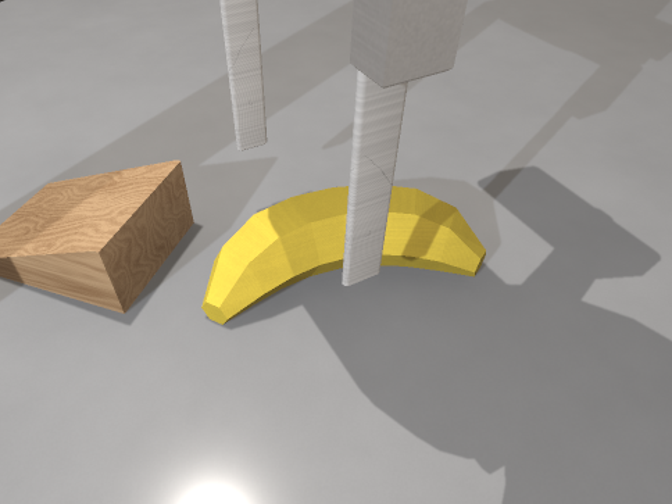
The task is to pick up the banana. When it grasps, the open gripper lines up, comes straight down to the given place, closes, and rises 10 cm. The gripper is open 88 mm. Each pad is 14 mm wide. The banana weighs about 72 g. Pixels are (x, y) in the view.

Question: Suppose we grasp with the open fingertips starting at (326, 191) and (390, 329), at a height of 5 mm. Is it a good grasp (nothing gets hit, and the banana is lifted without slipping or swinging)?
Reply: Yes.
